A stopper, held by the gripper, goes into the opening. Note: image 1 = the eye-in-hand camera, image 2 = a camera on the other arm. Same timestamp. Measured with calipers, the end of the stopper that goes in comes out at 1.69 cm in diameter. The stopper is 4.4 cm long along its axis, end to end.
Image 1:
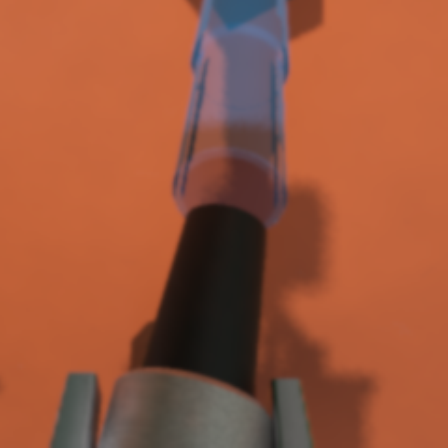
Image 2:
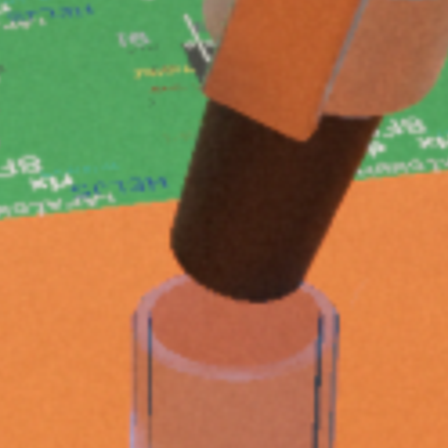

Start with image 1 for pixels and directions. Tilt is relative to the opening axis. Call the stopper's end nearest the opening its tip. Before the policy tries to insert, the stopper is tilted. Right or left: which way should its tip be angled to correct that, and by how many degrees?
Left, 5.3 degrees

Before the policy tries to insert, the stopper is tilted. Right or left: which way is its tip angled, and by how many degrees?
Right, 5.3 degrees

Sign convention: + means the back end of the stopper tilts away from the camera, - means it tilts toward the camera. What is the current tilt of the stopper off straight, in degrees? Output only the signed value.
+17.7

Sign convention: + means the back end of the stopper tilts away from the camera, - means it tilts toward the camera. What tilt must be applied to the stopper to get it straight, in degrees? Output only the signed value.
-17.7

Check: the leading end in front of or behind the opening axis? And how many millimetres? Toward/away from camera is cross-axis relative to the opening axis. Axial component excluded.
0 mm
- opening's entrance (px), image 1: (228, 195)
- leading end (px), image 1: (225, 227)
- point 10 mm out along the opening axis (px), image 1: (225, 234)
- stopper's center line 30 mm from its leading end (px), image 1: (190, 415)
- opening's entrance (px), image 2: (236, 318)
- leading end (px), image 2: (238, 251)
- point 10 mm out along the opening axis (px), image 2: (238, 234)
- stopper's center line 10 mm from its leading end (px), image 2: (266, 178)
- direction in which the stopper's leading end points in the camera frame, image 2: [-0.32, 0.79, 0.52]
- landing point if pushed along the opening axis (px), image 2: (237, 318)
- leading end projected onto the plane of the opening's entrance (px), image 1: (228, 195)
